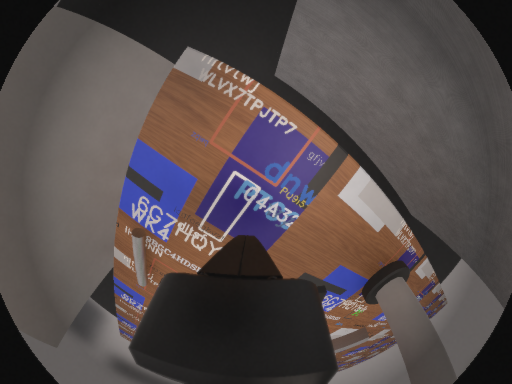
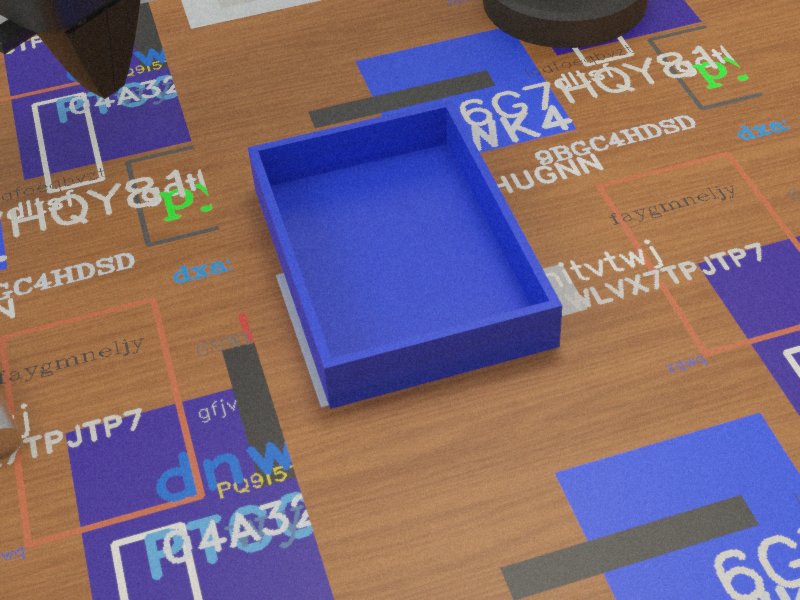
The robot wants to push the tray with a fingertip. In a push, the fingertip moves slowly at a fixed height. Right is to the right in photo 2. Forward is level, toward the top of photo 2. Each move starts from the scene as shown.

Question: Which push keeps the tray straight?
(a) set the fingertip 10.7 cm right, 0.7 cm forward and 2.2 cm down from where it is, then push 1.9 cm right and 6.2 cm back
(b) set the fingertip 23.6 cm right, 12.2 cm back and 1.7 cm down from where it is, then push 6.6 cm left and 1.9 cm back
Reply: (a)

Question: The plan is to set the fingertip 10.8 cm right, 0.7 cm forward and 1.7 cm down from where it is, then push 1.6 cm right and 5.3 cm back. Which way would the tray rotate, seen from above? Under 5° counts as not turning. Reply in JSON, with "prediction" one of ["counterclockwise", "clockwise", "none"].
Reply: {"prediction": "none"}

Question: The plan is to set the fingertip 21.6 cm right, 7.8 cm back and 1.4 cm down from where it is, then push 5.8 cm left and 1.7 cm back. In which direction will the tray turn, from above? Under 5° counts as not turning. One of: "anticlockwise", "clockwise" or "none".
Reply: none

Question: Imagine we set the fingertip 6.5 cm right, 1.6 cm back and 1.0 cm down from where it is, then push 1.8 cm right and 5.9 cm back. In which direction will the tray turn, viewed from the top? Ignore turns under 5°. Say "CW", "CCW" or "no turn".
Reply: CCW

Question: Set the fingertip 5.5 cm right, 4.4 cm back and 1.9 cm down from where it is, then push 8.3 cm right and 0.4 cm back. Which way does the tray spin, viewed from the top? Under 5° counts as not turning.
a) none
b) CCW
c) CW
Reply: c

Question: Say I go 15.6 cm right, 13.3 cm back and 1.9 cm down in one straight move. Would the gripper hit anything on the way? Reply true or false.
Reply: true

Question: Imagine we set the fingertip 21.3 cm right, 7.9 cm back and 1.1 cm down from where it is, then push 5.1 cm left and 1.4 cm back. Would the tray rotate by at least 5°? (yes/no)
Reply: no

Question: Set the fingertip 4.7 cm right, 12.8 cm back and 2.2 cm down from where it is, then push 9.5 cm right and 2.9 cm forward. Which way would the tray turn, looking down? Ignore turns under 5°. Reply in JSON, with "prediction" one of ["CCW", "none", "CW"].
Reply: {"prediction": "none"}

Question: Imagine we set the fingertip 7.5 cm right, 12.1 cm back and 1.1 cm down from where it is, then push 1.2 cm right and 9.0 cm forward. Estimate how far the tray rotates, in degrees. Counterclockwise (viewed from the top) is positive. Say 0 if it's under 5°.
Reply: -16

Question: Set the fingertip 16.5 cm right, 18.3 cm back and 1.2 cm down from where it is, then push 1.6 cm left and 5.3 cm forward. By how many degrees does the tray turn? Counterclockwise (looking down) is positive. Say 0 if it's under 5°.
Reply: 0
